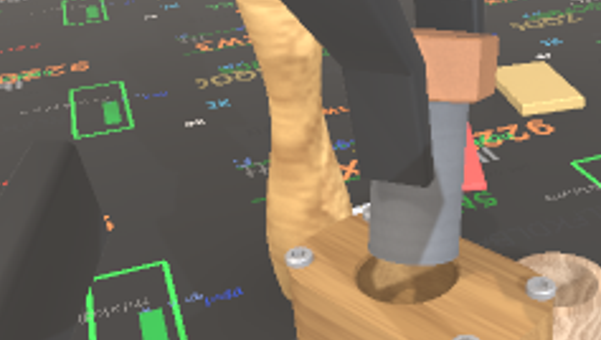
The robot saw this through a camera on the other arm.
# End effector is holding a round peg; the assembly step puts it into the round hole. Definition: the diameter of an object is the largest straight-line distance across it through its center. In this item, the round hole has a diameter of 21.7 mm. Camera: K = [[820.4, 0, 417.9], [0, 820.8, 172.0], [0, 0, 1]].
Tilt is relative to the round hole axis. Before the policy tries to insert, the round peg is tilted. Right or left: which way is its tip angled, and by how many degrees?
Left, 6.2 degrees
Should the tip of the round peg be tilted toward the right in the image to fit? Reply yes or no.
yes
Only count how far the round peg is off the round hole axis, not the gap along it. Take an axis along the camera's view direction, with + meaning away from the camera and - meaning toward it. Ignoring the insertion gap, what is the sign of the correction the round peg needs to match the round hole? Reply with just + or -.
-
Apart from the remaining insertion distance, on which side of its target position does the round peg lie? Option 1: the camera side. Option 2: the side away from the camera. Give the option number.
2
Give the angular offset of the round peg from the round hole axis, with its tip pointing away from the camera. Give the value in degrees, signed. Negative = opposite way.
-15.2
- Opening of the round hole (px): [406, 271]
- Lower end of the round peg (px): [413, 250]
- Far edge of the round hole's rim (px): [405, 244]
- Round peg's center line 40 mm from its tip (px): [424, 63]
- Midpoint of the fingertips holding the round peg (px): [427, 133]
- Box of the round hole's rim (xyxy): [356, 244, 457, 302]
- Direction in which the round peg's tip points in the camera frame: [-0.06, 0.97, 0.22]
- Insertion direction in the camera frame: [0.04, 0.88, 0.47]
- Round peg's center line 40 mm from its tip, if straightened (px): [403, 75]
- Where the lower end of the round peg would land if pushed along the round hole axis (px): [414, 265]
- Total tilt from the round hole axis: 16.4°
